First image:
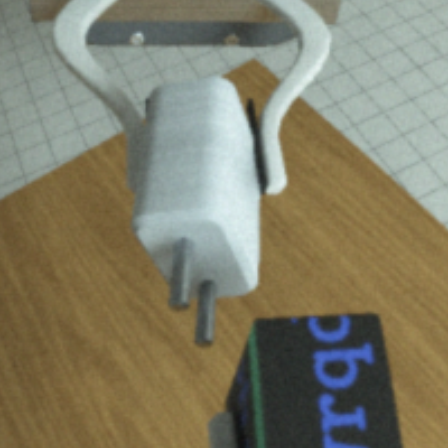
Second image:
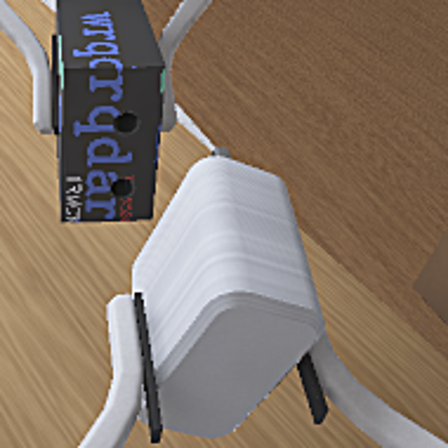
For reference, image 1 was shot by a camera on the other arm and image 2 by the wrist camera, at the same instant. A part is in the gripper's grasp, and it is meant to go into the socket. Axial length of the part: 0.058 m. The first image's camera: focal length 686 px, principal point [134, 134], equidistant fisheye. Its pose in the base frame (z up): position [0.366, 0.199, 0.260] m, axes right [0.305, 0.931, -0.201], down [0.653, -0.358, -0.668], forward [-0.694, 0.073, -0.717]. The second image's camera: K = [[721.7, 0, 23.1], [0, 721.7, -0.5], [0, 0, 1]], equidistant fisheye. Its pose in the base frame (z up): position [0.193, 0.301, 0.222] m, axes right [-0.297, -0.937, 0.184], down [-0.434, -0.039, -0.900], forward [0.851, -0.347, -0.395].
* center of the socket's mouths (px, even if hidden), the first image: [276, 364]
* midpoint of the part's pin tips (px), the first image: [191, 327]
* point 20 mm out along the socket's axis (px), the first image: [267, 280]
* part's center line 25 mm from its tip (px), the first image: [199, 230]
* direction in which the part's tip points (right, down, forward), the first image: [-0.12, 0.76, -0.64]
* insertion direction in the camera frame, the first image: [0.00, 0.75, -0.66]
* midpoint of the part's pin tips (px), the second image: [201, 185]
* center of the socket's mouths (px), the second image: [124, 157]
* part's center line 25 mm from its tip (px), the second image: [210, 255]
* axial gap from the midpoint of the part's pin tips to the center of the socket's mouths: 9.9 mm
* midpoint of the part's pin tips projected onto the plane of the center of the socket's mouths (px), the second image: [193, 161]
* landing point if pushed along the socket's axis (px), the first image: [193, 370]
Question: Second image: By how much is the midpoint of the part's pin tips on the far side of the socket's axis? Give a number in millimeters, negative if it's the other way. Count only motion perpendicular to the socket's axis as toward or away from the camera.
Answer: 6.8
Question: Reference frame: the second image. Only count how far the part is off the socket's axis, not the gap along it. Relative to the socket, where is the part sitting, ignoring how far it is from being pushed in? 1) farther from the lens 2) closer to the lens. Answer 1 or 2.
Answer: 1
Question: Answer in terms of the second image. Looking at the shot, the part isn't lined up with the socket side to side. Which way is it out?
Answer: Right
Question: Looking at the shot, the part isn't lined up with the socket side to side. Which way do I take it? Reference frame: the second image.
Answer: Left
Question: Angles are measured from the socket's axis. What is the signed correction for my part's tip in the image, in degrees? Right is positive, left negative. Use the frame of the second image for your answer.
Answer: -6°
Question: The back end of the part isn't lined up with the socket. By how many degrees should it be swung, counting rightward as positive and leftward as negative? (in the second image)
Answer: +6°
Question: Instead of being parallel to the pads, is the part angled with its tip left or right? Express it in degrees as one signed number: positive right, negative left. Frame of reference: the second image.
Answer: 7
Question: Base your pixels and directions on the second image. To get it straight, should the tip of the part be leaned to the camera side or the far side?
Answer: Lean it 3° to the camera side.
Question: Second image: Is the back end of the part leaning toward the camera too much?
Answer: Yes
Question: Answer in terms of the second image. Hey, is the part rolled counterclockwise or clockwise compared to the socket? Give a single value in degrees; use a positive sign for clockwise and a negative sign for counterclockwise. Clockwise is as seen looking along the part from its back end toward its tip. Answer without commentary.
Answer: 21
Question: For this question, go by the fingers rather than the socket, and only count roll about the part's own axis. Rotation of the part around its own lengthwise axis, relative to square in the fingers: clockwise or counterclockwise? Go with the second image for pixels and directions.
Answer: clockwise
